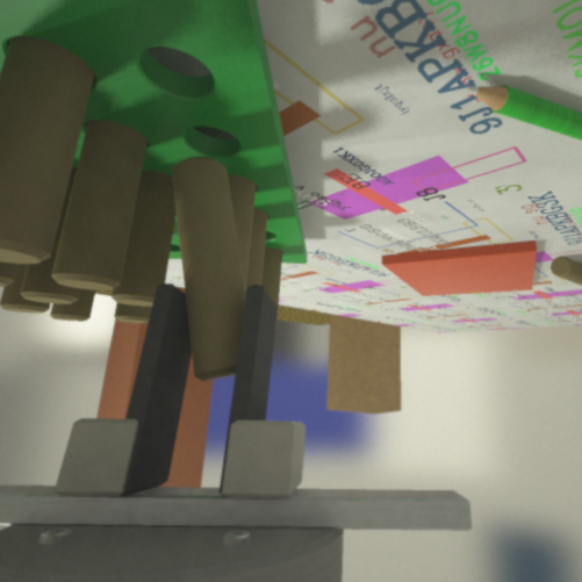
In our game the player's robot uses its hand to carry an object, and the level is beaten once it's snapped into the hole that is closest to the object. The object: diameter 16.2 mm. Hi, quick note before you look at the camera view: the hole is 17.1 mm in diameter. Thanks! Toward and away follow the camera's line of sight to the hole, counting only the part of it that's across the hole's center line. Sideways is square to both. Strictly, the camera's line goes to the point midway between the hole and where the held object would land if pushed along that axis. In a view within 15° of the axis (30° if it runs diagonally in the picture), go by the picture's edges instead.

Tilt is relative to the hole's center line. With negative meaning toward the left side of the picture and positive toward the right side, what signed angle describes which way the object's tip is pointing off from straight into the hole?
-13°
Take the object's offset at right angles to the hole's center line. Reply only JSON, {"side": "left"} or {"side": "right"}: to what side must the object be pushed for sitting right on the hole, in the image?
{"side": "right"}
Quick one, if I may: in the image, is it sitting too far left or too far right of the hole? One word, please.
left
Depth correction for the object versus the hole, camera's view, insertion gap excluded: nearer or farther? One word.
nearer
